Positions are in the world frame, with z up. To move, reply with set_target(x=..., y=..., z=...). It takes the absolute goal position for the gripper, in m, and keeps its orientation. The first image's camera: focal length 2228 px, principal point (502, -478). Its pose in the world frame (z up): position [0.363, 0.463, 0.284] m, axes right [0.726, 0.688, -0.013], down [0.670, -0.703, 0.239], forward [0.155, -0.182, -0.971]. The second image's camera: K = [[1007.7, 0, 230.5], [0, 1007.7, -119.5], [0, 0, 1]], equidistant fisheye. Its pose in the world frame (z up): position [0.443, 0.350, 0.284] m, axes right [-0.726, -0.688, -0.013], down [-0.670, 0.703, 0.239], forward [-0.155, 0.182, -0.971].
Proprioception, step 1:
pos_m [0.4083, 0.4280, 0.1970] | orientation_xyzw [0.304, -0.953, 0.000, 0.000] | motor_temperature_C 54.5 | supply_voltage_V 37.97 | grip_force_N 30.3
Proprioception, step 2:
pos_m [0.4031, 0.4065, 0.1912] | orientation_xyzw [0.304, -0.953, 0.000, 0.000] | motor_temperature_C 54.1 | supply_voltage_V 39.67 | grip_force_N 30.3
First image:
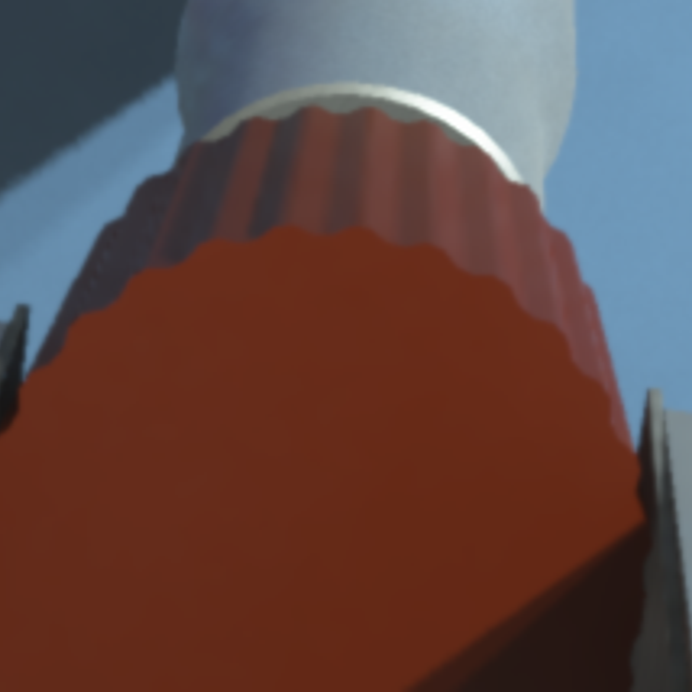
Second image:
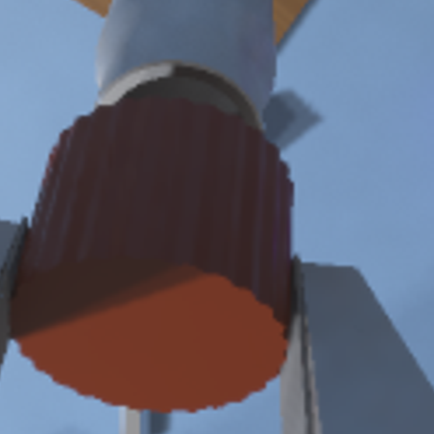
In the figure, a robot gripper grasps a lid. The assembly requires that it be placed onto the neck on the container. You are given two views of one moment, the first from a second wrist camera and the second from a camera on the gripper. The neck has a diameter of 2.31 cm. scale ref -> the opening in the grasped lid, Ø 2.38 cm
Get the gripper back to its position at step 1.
set_target(x=0.4083, y=0.4280, z=0.1970)
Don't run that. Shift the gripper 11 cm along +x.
set_target(x=0.5131, y=0.4065, z=0.1912)
